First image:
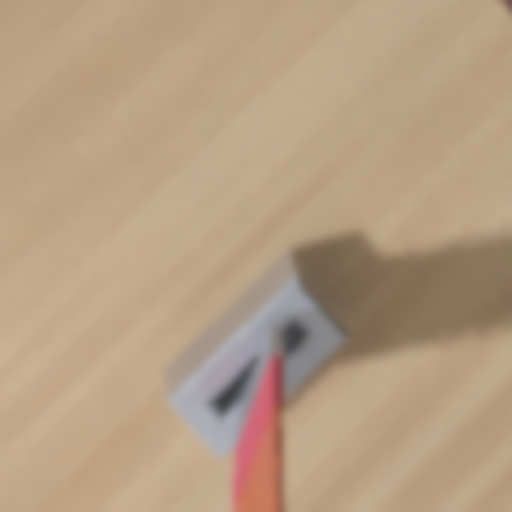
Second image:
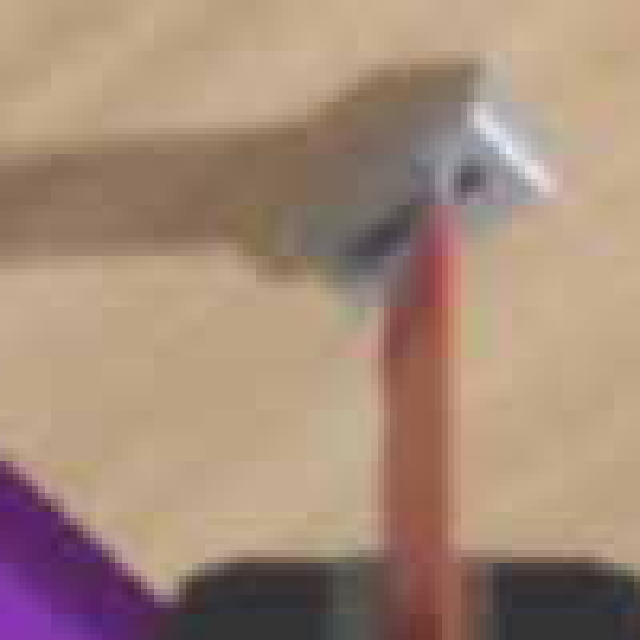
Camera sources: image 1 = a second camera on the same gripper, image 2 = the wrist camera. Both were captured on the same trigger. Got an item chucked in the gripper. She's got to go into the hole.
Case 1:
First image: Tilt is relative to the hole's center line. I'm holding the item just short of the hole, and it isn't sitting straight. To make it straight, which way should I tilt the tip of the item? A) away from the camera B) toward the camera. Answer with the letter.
A
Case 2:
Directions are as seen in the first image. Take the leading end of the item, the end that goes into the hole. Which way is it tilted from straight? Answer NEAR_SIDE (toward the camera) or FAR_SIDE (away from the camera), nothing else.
NEAR_SIDE
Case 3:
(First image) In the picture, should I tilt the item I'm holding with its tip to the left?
Yes
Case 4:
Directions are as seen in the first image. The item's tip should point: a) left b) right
a
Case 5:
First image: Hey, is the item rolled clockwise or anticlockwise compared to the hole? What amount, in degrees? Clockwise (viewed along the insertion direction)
28 degrees anticlockwise
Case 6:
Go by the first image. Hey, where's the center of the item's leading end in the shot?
(258, 374)
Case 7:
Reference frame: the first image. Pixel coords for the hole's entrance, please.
(259, 370)
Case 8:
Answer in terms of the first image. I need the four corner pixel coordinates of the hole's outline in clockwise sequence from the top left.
(210, 403), (294, 322), (308, 337), (224, 418)
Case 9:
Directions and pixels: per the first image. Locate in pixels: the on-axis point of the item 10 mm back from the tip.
(258, 457)
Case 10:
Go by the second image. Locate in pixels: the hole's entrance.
(416, 219)
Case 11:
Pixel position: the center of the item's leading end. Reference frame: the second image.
(418, 224)
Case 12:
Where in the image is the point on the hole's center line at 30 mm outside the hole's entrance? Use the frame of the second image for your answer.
(349, 631)
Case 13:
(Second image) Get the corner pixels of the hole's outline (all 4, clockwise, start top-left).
(345, 252), (469, 165), (489, 185), (364, 272)
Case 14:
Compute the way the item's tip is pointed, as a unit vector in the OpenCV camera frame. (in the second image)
[-0.02, -0.47, 0.88]
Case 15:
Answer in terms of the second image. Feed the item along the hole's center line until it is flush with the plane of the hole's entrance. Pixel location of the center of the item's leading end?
(419, 218)
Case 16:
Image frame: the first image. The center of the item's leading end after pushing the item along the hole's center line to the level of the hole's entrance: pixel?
(257, 371)
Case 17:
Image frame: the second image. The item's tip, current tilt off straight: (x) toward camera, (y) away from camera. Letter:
y
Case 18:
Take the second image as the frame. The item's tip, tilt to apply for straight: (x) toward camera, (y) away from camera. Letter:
x
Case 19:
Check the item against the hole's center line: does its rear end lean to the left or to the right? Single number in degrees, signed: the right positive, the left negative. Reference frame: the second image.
4
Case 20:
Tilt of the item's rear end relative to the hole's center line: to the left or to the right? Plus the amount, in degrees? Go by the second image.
4 degrees right
